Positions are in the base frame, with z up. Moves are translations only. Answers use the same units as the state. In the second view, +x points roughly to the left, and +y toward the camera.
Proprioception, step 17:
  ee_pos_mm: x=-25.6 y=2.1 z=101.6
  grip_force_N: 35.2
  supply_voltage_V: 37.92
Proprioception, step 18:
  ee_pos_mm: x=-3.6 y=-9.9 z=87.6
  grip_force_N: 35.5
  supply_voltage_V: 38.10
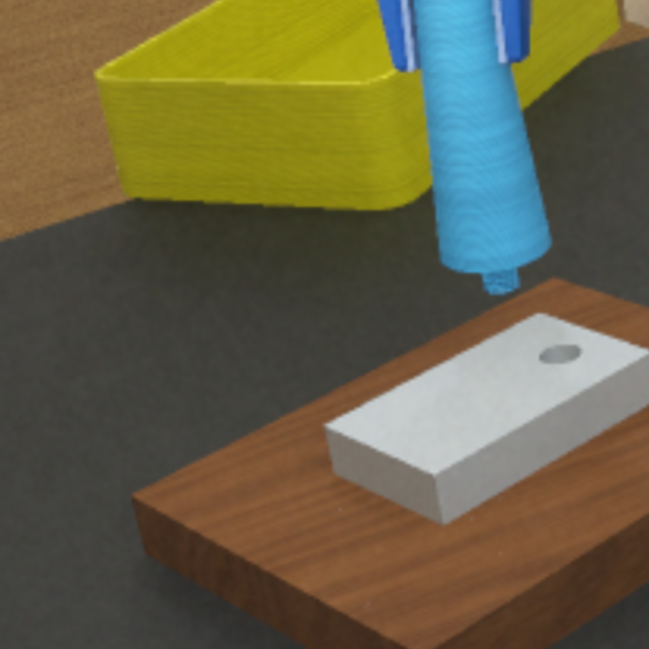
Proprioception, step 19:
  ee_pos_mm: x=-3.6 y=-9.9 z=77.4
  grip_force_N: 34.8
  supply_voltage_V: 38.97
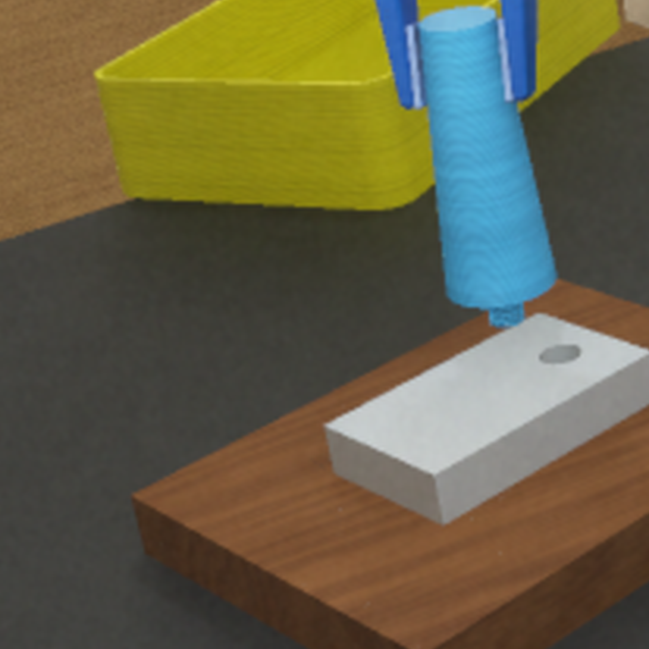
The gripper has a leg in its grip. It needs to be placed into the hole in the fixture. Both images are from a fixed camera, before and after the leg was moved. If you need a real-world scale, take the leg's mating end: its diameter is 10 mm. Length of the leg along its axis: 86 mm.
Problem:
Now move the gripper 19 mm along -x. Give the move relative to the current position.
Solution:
x=-19.0 y=0.0 z=0.0
